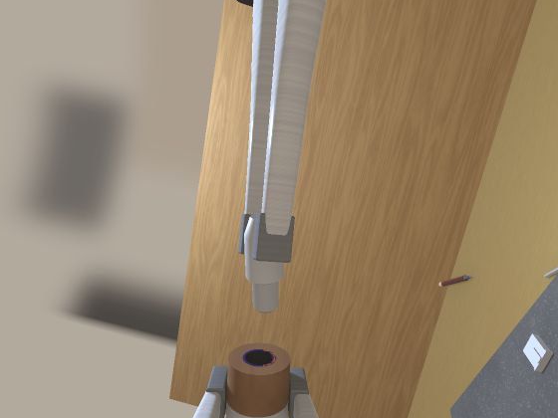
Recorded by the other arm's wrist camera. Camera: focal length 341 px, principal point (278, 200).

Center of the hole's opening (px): (259, 357)
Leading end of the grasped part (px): (266, 308)
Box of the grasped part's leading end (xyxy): [257, 303, 274, 313]
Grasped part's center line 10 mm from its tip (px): (265, 284)
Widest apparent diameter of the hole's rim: 29 px
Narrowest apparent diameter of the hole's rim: 15 px
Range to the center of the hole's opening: 14.1 cm
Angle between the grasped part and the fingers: 20.0 degrees
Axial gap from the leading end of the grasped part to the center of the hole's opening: 17 mm
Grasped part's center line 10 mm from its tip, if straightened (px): (267, 282)
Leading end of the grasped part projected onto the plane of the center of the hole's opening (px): (264, 351)

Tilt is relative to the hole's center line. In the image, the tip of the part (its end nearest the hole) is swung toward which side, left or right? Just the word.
right

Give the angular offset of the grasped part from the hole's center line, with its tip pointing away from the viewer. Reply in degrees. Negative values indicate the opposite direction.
10.8

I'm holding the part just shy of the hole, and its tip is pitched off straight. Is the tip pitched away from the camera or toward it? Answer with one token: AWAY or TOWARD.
AWAY

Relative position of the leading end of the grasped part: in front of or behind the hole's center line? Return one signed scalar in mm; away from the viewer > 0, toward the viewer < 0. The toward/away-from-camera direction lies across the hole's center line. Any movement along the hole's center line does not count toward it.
5

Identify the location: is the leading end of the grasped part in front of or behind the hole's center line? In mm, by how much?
5 mm behind
